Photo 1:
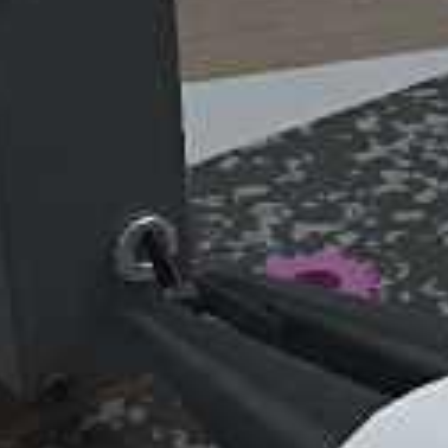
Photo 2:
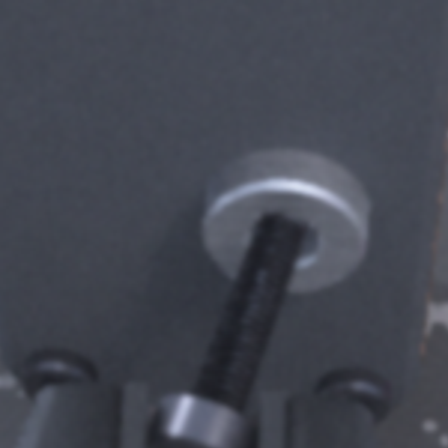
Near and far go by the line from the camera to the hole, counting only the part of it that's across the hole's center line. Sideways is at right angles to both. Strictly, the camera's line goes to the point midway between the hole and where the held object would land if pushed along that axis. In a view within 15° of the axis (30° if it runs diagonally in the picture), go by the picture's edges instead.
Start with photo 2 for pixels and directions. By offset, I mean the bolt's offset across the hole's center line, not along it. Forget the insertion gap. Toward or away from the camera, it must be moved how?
Away from the camera
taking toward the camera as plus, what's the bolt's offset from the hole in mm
+4 mm
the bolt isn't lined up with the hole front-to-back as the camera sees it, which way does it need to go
back, away from the camera
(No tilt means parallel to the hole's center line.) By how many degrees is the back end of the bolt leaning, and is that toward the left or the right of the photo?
13°, toward the left.
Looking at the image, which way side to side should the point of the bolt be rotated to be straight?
Left
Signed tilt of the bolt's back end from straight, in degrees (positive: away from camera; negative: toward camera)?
+16°
